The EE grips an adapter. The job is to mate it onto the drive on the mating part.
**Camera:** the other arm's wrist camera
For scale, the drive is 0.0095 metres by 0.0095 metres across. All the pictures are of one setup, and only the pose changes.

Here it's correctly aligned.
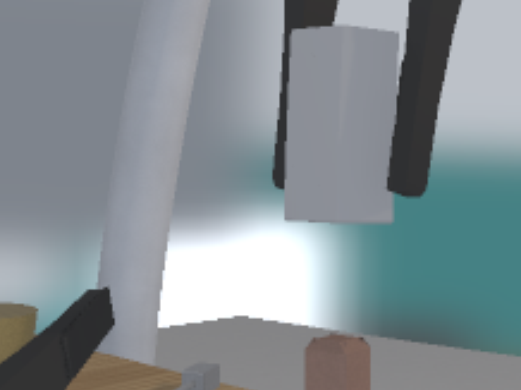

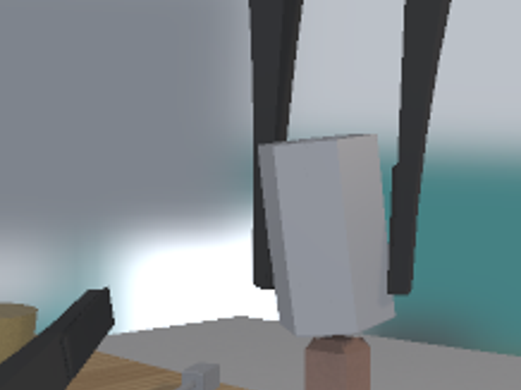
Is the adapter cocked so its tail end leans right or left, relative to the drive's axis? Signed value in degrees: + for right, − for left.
-7.5
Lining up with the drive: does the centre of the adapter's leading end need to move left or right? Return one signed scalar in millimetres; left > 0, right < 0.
-0.3
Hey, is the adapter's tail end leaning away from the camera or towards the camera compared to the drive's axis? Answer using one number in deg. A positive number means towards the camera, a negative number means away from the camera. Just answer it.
+5.3
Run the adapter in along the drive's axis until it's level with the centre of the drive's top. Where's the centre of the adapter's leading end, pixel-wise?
(336, 336)
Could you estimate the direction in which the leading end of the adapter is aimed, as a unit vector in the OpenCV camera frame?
[0.08, 0.98, 0.16]

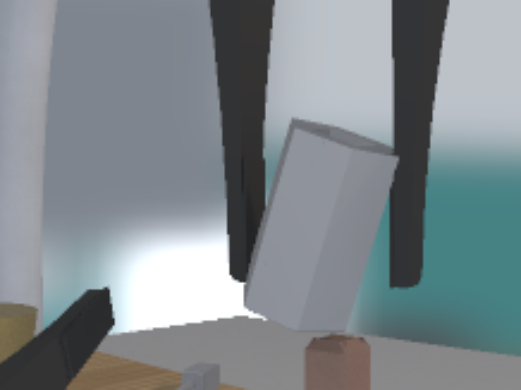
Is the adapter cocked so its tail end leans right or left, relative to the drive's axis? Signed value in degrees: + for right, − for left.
+15.1
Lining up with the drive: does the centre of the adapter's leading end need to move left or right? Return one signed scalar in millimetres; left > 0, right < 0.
-8.7
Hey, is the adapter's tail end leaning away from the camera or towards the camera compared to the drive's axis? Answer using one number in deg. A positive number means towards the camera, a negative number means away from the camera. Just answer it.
+11.7
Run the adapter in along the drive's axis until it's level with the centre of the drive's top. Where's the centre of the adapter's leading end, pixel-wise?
(292, 334)
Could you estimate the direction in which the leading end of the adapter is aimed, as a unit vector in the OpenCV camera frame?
[-0.32, 0.93, 0.19]

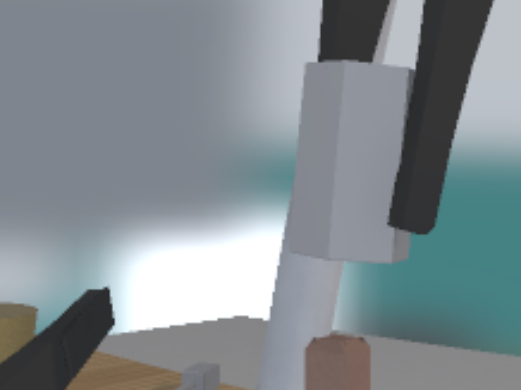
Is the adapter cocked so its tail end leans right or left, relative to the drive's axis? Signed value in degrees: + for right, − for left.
+3.2
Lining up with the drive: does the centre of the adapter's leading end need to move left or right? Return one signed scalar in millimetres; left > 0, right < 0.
+1.9
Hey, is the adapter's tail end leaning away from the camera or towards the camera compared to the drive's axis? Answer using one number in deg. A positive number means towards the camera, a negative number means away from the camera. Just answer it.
+0.8
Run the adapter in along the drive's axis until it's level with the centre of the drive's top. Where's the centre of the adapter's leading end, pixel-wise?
(348, 339)
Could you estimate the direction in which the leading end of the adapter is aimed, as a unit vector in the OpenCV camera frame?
[-0.09, 0.99, 0.05]
